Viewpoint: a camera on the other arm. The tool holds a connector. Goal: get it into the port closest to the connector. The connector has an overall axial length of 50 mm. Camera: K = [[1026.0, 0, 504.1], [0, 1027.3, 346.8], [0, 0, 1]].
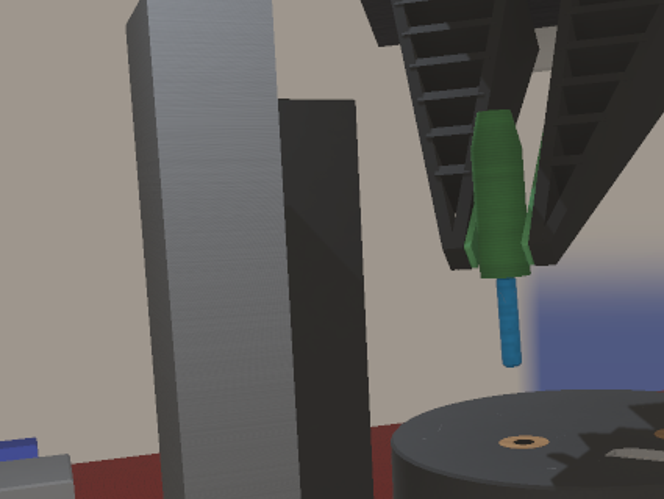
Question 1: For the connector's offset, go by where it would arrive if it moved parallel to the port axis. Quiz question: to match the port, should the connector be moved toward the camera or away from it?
Toward it

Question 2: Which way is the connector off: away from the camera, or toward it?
away

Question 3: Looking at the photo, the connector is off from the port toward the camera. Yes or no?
No

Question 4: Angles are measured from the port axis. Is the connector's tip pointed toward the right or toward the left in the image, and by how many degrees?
Toward the right, 3°

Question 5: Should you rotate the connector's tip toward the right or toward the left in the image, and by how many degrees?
Toward the left, 3°

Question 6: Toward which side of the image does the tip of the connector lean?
Right

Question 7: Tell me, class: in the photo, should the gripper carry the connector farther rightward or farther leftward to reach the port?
It should carry it farther rightward.

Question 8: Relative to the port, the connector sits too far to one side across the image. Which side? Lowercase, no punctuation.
left
